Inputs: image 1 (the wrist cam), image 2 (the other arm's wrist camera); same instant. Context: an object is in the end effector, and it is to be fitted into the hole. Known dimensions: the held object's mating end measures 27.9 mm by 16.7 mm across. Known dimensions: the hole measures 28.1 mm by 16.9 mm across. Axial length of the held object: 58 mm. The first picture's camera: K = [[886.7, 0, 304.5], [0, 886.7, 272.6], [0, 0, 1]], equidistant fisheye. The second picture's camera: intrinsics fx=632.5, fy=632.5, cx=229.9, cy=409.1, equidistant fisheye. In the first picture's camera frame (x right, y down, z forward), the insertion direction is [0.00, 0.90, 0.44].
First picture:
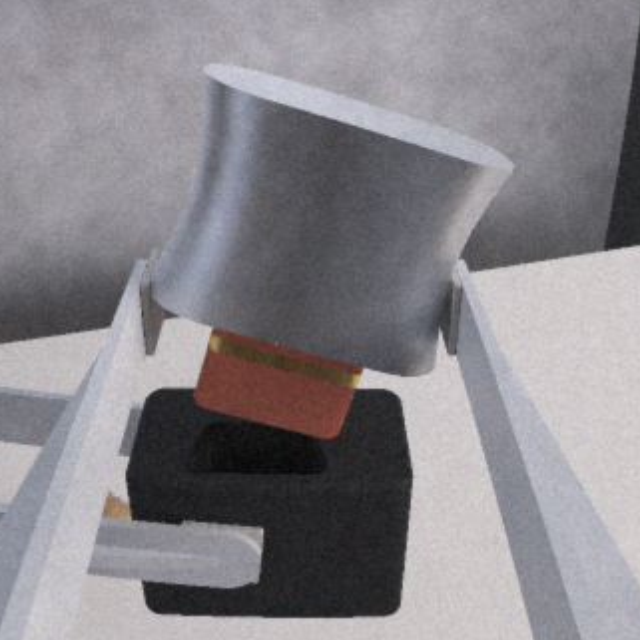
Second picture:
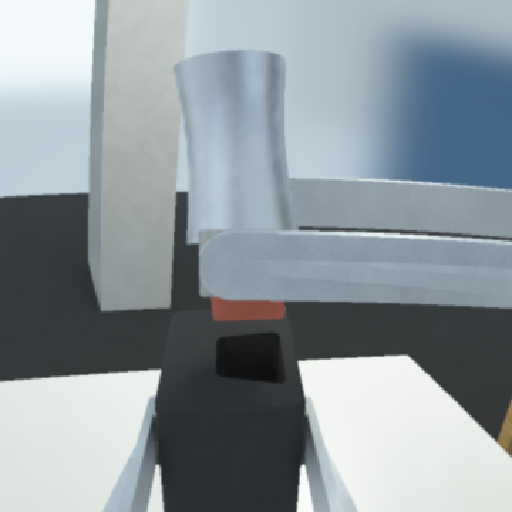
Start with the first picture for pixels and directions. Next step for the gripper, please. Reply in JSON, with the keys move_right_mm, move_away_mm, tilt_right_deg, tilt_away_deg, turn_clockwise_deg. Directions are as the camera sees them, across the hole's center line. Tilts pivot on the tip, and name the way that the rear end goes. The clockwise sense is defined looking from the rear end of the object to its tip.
{"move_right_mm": -2.0, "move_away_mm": -0.3, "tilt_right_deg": -17, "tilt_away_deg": -4, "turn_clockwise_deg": 0}
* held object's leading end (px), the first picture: (265, 402)
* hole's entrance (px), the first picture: (256, 447)
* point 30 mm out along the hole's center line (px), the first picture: (252, 314)
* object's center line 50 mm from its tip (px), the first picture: (347, 157)
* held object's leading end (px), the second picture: (248, 314)
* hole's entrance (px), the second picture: (249, 355)
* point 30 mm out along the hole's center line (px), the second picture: (251, 241)
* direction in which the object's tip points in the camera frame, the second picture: [0.08, 0.96, 0.26]
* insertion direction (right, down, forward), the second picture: [0.00, 0.85, 0.53]
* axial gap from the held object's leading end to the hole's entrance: 10.6 mm
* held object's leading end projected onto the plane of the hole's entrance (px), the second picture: (247, 352)
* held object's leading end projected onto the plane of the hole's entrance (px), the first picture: (267, 446)
